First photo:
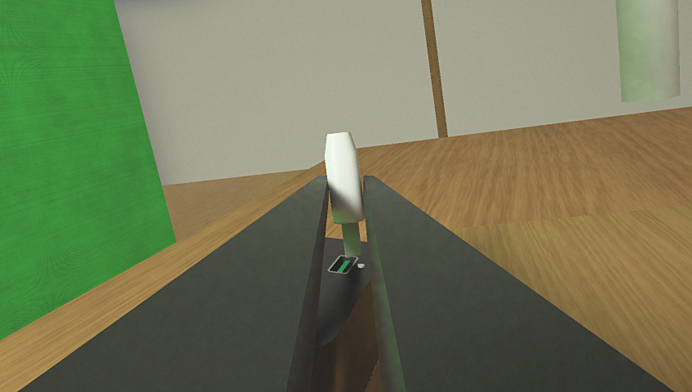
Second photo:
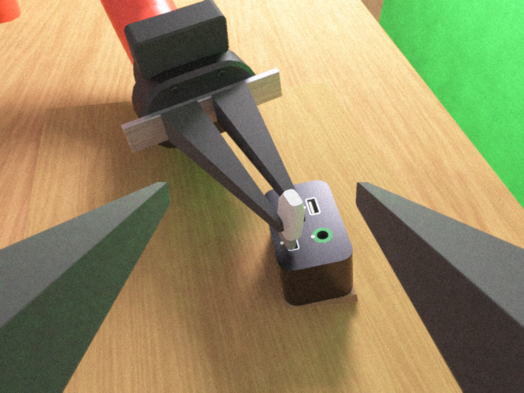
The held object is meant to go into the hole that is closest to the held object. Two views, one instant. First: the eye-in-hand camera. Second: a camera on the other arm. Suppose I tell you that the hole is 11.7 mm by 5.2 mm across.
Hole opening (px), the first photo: (343, 264)
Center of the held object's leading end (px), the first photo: (353, 252)
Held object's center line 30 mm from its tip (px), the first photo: (341, 151)
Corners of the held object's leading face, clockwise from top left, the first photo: (345, 248), (361, 247), (362, 256), (345, 258)
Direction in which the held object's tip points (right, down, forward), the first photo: [0.12, 0.98, 0.12]
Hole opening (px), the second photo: (291, 241)
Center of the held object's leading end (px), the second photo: (287, 240)
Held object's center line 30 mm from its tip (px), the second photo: (291, 204)
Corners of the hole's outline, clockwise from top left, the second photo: (285, 234), (294, 232), (298, 248), (289, 250)
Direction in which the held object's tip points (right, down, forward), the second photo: [-0.04, 0.66, 0.75]
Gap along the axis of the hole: 3.3 mm
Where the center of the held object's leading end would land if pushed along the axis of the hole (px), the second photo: (287, 244)
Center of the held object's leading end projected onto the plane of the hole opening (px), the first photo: (353, 262)
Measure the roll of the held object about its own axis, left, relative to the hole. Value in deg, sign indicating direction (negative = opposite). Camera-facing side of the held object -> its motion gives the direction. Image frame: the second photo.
-17
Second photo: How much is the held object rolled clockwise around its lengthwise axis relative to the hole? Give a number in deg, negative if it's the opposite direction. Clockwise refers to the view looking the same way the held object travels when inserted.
-17
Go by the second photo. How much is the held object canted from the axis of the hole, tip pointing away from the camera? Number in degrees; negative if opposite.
6
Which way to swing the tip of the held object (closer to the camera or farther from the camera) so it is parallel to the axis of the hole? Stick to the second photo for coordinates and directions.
Closer
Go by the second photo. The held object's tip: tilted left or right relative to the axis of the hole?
Left
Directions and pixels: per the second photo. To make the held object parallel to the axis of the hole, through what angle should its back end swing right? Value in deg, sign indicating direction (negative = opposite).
-10
